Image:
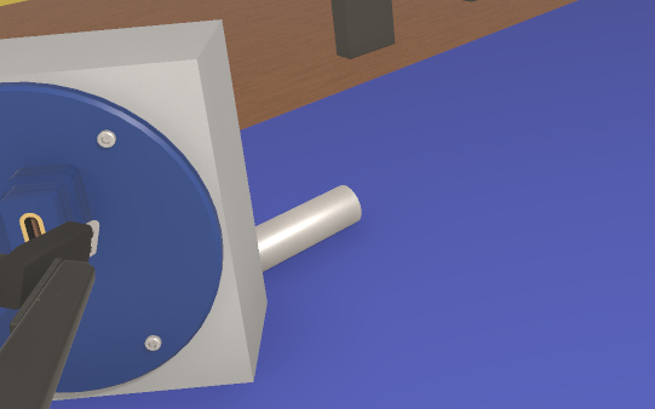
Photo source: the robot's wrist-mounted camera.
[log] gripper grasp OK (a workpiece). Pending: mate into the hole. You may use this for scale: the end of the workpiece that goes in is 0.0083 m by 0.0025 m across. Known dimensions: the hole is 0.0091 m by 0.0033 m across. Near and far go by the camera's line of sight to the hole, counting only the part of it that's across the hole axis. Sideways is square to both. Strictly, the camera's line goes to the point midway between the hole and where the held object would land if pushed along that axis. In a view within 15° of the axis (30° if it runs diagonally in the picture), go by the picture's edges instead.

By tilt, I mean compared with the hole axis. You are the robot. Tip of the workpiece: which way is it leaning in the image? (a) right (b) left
a

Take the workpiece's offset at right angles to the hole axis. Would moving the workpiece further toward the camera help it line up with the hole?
No

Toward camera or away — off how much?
11.5 mm toward the camera.

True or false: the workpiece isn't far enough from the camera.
True

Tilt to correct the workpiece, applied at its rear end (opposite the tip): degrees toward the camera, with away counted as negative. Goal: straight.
-8.8°

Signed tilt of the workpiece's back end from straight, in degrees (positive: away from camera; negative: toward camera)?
-8.8°

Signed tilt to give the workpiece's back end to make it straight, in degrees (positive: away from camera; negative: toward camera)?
+8.8°

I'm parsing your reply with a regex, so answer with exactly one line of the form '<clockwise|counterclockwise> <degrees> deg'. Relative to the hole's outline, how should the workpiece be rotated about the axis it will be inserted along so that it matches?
counterclockwise 12.8 deg

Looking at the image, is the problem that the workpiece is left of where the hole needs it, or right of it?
It's right of it.

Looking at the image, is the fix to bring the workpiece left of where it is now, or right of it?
The fix is to bring it left.

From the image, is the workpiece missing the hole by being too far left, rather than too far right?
No
